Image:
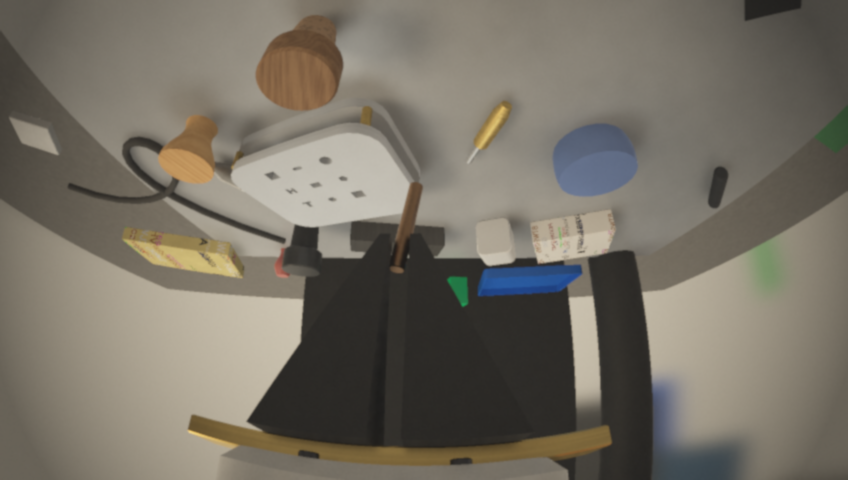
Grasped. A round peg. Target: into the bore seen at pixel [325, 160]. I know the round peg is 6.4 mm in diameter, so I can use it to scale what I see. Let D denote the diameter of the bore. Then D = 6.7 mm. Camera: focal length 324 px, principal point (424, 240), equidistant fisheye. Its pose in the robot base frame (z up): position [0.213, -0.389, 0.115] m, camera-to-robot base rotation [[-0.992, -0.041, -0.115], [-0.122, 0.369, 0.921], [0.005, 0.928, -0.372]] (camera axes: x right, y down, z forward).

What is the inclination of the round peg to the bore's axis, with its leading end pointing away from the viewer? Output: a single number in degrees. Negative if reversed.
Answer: 7
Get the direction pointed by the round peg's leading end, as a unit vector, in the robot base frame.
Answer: [-0.19, 0.13, -0.97]
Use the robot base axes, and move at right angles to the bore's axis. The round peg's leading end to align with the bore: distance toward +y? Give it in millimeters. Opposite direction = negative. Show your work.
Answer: Move to the right ≈ -44.0 mm, along [-1.00, 0.08, 0.00]
Move away from the viewer ≈ 8.1 mm, along [0.08, 1.00, 0.00]
y: -44.0 × 0.08 + 8.1 × 1.0 = 4.6 mm
Final answer: 4.6
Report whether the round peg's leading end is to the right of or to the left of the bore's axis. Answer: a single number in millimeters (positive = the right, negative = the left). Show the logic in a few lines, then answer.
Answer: Leading end at (416, 185), bore at (325, 160)
Gap along the axis ≈ 15.4 mm
Pushed straight in, it lands at (416, 158)
Its miss has a component of 90.9 px to the right
Scale that way ≈ 2.07 px/mm
Offset = 90.9 / 2.07 = 43.9 mm
Final answer: 43.9
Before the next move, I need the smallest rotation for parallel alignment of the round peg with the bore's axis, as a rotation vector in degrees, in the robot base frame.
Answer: [-7, -11, 0]
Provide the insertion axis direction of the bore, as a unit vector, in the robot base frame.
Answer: [0.00, 0.00, -1.00]
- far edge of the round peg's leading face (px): (415, 190)
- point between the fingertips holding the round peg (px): (400, 238)
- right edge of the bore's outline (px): (332, 161)
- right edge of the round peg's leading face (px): (423, 187)
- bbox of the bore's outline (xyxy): [319, 156, 332, 164]
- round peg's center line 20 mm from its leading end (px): (407, 221)
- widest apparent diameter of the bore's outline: 13 px
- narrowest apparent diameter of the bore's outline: 8 px
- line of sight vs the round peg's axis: 51°
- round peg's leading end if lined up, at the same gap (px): (321, 187)
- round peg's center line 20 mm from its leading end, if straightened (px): (416, 225)
